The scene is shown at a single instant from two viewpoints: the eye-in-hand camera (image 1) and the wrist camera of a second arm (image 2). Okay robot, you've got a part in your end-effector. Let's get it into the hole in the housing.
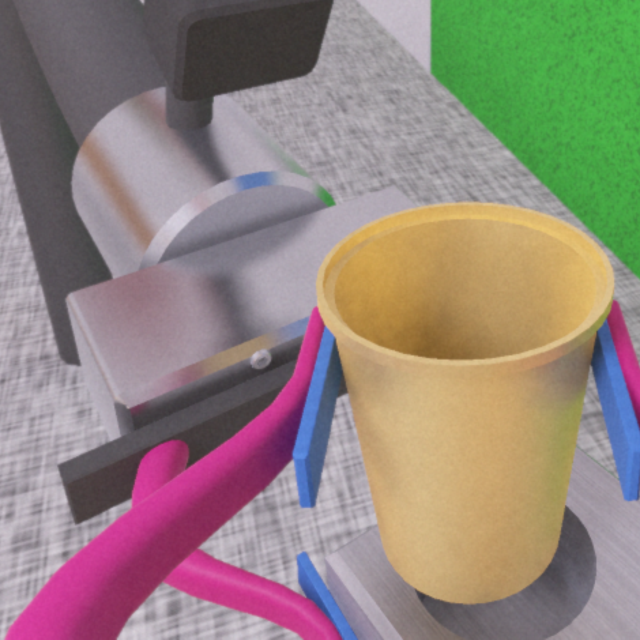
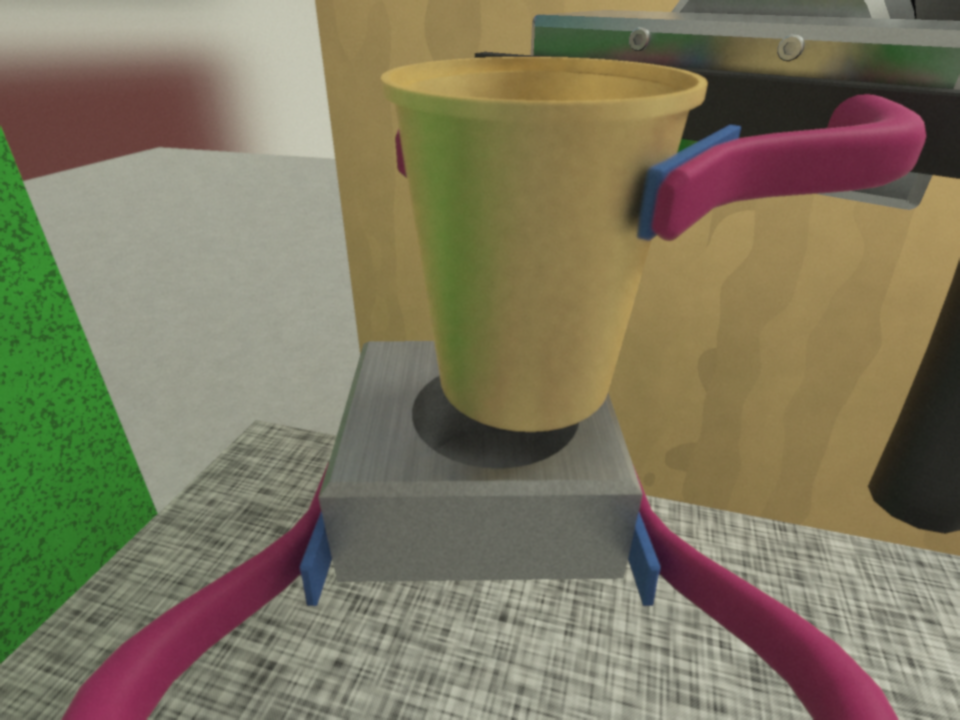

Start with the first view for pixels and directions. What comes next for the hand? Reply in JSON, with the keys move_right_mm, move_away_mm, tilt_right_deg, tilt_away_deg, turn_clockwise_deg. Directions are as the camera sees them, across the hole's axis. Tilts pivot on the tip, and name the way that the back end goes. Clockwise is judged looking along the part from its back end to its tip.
{"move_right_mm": 5.8, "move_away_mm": 1.1, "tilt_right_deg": 0, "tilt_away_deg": 0, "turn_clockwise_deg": 0}
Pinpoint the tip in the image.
(470, 520)
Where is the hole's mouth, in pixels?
(502, 555)
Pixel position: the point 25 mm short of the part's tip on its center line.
(467, 410)
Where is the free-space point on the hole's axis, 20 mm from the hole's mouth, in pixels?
(502, 473)
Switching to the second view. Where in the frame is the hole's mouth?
(495, 409)
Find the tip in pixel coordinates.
(524, 376)
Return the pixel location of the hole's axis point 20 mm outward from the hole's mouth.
(497, 324)
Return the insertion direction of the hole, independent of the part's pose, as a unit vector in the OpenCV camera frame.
[0.00, 0.83, 0.55]
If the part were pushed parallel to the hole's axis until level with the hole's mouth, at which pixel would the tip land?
(521, 417)
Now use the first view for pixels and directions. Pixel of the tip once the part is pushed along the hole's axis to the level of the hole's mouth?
(471, 560)
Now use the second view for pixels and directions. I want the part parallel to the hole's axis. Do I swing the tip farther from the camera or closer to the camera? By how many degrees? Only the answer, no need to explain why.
0.0°
